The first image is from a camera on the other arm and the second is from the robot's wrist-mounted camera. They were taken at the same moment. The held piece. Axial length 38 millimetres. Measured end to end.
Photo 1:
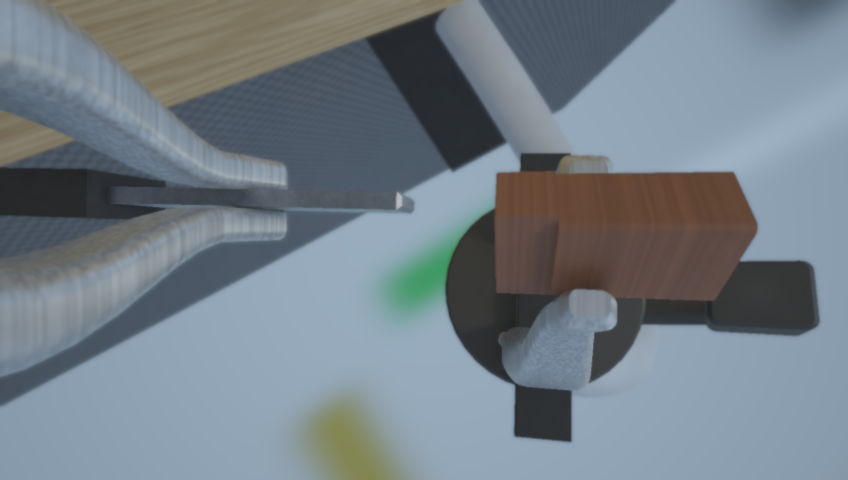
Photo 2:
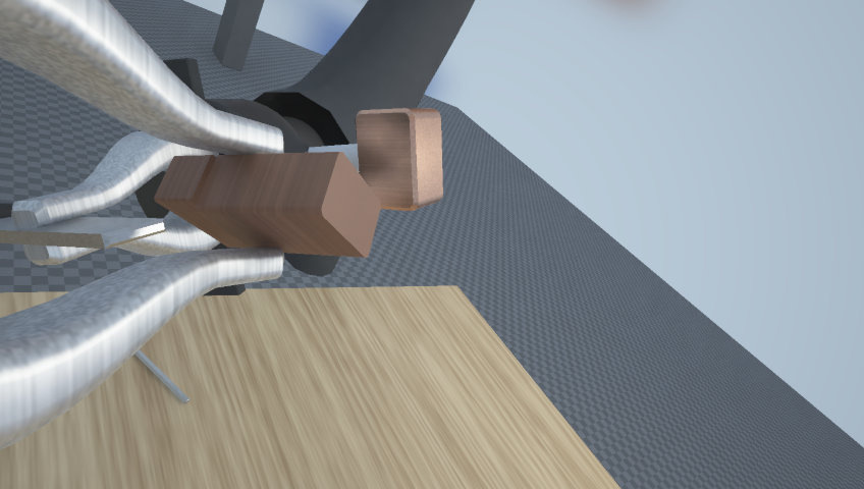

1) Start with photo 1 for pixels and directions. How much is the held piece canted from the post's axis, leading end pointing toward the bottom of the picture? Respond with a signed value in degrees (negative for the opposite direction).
1
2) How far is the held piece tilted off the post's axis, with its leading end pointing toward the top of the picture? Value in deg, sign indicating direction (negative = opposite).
-1
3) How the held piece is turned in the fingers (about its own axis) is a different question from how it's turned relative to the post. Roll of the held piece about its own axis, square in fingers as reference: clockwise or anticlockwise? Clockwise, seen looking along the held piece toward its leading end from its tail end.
clockwise
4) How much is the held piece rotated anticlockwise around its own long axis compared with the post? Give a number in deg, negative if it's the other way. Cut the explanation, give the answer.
-41
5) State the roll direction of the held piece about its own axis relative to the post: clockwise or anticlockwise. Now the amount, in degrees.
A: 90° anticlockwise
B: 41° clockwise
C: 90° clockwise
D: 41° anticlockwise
B
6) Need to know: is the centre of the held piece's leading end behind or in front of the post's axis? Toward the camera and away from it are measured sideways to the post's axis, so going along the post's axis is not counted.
in front
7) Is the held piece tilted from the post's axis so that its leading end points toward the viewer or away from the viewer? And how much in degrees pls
away, 2°
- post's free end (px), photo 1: (408, 203)
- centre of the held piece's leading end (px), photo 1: (496, 235)
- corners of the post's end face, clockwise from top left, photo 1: (402, 196), (414, 202), (414, 209), (401, 205)
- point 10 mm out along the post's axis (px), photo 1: (458, 204)
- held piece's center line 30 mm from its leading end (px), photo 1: (671, 237)
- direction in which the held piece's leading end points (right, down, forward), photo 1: [-0.98, -0.01, 0.18]
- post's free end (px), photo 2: (138, 232)
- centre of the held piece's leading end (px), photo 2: (203, 204)
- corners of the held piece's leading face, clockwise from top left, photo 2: (173, 154), (243, 208), (228, 248), (151, 199)
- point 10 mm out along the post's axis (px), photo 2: (169, 233)
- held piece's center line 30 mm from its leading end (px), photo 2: (319, 207)
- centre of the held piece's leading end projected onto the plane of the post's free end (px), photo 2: (147, 204)
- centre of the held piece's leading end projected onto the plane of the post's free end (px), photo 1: (403, 232)
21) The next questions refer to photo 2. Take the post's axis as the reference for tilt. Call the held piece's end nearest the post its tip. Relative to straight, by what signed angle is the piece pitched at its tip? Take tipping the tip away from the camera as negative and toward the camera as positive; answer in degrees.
+2°
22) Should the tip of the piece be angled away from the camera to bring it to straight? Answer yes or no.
yes
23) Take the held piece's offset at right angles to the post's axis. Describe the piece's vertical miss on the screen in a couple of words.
Too far up
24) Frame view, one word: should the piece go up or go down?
down
